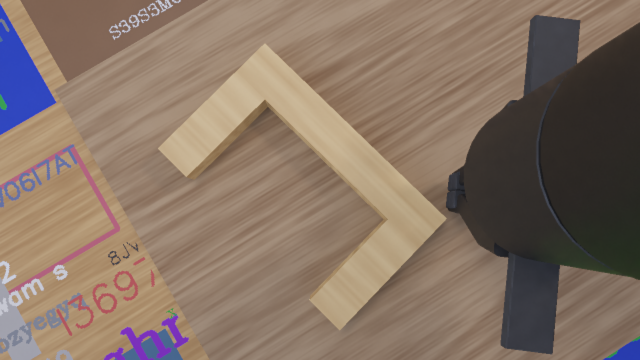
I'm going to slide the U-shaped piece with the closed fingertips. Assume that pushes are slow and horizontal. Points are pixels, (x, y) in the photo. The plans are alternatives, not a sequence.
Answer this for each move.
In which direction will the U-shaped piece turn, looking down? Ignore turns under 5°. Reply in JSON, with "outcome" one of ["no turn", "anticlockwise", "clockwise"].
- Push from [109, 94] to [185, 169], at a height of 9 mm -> {"outcome": "anticlockwise"}
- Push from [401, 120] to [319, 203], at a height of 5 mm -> {"outcome": "clockwise"}
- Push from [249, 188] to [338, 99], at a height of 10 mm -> {"outcome": "clockwise"}
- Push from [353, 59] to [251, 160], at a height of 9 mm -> {"outcome": "anticlockwise"}
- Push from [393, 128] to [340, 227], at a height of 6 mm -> {"outcome": "clockwise"}
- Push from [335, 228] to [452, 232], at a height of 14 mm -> {"outcome": "anticlockwise"}
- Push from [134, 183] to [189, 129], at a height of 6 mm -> {"outcome": "clockwise"}
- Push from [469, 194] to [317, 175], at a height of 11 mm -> {"outcome": "clockwise"}
